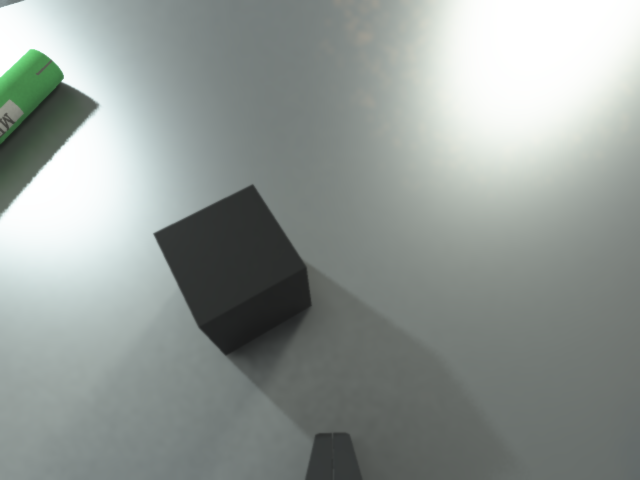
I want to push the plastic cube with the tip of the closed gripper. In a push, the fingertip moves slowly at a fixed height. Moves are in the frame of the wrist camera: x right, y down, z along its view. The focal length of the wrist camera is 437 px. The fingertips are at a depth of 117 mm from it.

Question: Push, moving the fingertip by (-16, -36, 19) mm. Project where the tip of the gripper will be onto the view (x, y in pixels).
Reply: (279, 301)

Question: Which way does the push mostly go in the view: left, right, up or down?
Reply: up

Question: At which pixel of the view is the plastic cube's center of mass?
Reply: (238, 272)

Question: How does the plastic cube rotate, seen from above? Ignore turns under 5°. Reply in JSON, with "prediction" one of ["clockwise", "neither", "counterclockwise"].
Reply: {"prediction": "counterclockwise"}

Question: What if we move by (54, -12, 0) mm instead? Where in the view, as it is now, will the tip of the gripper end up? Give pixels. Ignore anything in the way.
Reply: (534, 401)
